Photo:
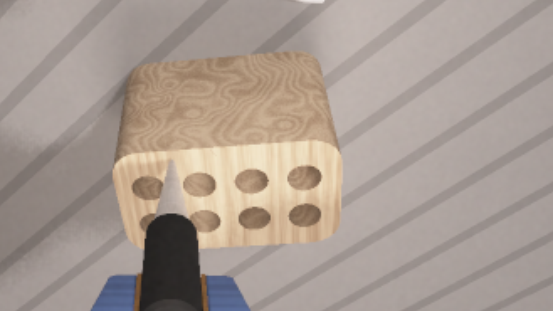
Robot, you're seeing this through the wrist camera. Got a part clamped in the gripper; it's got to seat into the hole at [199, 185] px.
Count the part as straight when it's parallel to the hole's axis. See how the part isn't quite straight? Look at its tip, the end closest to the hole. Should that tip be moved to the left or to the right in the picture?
Right
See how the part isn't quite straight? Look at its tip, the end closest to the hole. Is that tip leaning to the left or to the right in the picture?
Left
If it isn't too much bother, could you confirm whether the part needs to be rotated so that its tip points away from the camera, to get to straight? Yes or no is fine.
No
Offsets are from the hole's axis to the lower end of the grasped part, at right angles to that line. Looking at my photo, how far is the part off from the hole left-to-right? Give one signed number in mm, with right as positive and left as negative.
-9.3 mm
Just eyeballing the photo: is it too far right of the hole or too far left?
It's too far left.
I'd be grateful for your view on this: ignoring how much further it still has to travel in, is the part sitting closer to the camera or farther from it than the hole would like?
closer
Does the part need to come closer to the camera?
No.
